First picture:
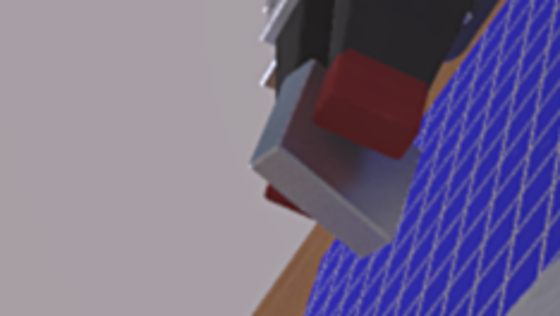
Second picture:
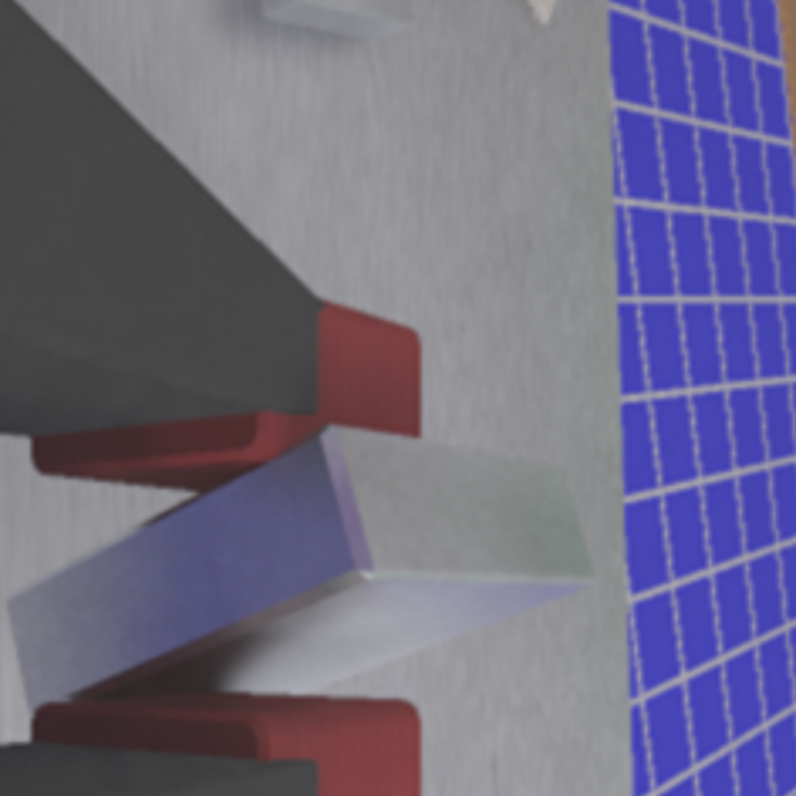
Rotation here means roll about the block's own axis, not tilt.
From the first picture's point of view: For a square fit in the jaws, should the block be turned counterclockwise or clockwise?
Counterclockwise
